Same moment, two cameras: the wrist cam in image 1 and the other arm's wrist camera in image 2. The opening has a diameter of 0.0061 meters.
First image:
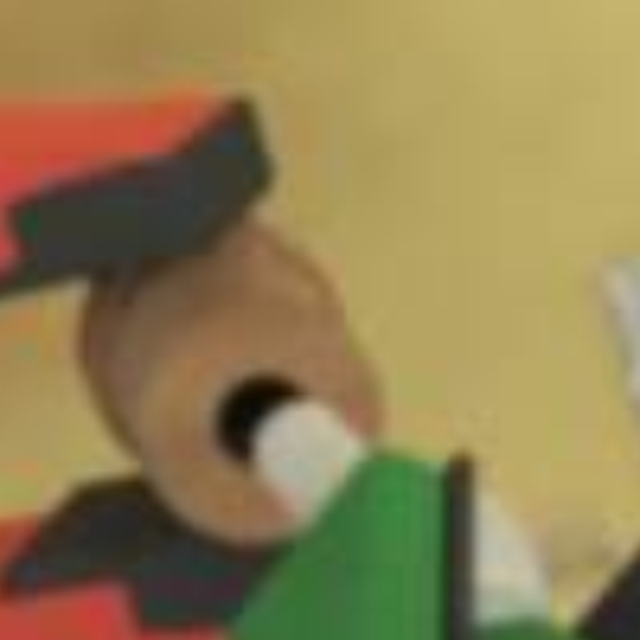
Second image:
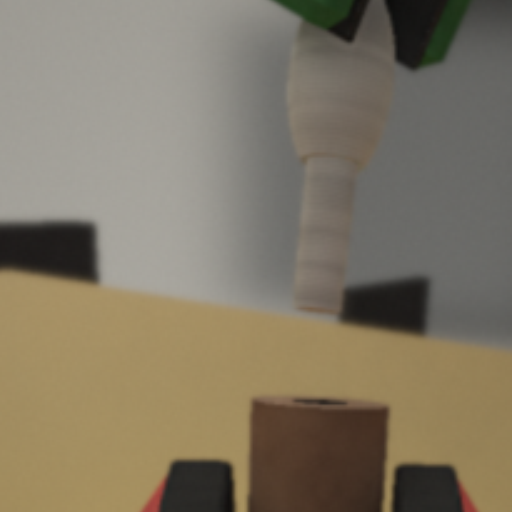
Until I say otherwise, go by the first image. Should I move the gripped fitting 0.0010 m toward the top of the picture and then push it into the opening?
No. That move goes the wrong way. Tilt the gripped fitting's rear end 5 degrees left and 2 degrees toward the top of the picture, pivoting on its tip. Shift the gripped fitting 0.0010 m toward the bottom of the picture. Then slide it straight in.
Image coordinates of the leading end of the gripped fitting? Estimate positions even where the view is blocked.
(299, 447)
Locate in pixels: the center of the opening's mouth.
(263, 422)
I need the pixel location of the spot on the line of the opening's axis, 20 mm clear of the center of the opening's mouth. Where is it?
(326, 517)
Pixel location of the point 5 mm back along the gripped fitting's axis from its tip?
(323, 474)
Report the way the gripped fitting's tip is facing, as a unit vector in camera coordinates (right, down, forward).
[-0.33, -0.20, 0.92]
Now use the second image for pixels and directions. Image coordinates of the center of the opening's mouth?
(320, 401)
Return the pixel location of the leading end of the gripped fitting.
(316, 310)
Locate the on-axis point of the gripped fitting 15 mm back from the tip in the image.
(332, 166)
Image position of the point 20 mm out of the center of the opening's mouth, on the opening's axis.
(329, 209)
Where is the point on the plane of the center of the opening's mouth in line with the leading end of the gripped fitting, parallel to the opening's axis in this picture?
(312, 400)
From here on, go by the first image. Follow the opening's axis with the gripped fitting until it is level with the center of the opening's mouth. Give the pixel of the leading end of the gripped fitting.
(270, 405)
